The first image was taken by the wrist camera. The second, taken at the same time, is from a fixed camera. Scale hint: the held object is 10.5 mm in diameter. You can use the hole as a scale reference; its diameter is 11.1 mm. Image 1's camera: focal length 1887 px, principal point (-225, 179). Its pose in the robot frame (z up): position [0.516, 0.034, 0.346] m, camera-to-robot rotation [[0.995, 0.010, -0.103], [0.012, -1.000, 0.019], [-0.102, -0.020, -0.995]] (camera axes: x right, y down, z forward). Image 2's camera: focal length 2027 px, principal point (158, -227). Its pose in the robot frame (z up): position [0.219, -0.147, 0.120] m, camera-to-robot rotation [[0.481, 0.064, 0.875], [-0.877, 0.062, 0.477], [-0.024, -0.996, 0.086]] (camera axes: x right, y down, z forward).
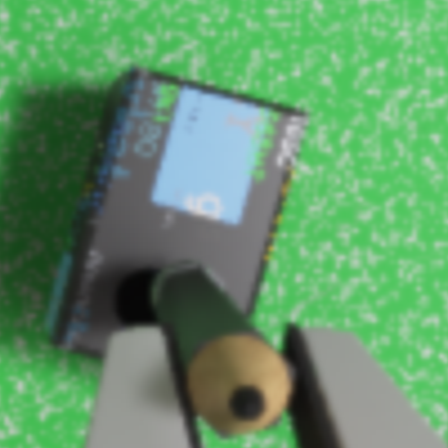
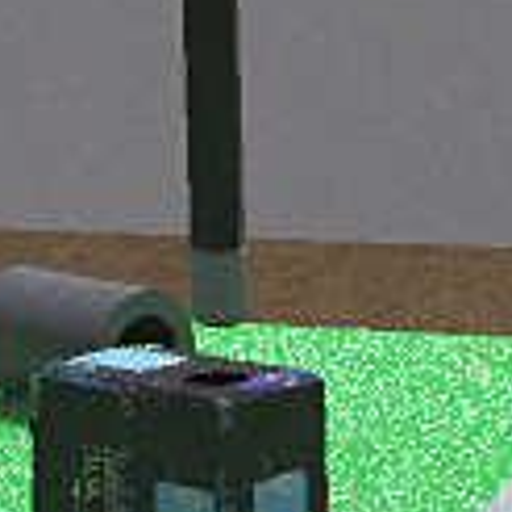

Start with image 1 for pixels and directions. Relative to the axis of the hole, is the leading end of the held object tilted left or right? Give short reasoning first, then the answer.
Leading end at (187, 294)
50 mm back along its center line: (202, 322)
If it were straight, that would be at (232, 310)
The difference has a component of 29.9 px left
At about 8.1 px/mm, that's 29.9 / 8.1 = 3.7 mm
Its rear end leans asin(3.7 / 50) = 4° that way, so its leading end points right
Answer: right
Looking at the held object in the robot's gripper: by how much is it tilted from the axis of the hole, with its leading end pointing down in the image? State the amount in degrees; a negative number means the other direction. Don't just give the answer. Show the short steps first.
Leading end at (187, 294)
50 mm back along its center line: (202, 322)
If it were straight, that would be at (232, 310)
The difference has a component of 11.9 px down in the image
At about 7.96 px/mm, that's 11.9 / 7.96 = 1.5 mm
Its rear end leans asin(1.5 / 50) = 2° that way, so its leading end points up in the image
Answer: -2
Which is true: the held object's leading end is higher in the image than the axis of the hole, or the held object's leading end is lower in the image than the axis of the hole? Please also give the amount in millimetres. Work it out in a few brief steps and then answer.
Leading end at (187, 294), hole at (149, 302)
Gap along the axis ≈ 9.0 mm
Pushed straight in, it lands at (180, 292)
Its miss has a component of 10.9 px up in the image
Scale that way ≈ 6.38 px/mm
Offset = 10.9 / 6.38 = 1.7 mm
Answer: higher, 1.7 mm
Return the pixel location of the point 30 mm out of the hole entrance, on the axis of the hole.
(169, 312)
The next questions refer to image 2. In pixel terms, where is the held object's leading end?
(220, 321)
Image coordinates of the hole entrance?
(218, 378)
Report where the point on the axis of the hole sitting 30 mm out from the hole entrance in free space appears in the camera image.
(214, 204)
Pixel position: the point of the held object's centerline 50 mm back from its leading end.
(211, 40)
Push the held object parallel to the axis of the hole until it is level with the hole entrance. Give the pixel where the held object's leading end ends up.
(221, 372)
